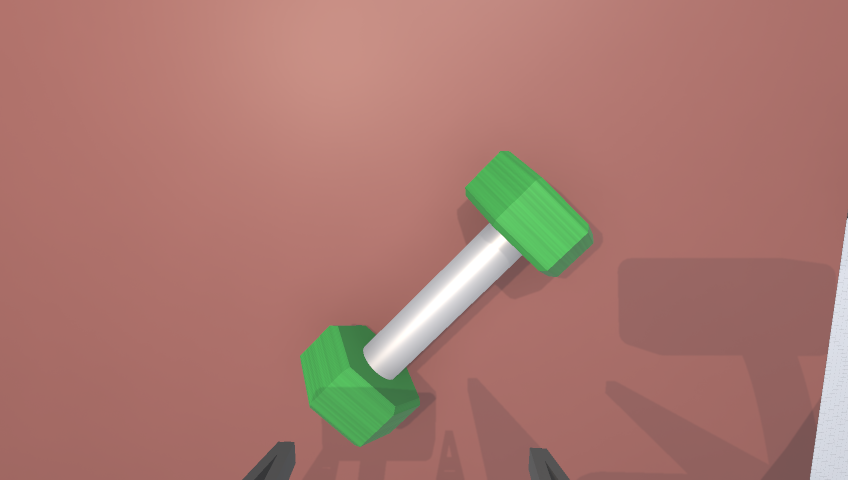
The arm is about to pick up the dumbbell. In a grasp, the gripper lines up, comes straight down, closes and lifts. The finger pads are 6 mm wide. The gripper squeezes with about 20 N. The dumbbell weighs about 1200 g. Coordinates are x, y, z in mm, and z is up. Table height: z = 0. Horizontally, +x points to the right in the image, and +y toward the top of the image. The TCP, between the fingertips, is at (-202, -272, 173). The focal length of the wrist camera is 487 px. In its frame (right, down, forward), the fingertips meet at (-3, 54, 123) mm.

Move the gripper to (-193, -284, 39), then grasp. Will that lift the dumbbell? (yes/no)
no

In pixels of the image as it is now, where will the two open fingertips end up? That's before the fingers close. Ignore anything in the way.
(386, 310) and (498, 312)

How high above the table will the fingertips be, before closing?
39 mm

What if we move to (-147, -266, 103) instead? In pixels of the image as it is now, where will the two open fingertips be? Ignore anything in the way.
(486, 325) and (640, 328)

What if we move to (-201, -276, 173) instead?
(301, 466) and (534, 472)

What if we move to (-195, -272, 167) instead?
(327, 439) and (552, 445)

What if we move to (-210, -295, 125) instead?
(314, 423) and (478, 427)
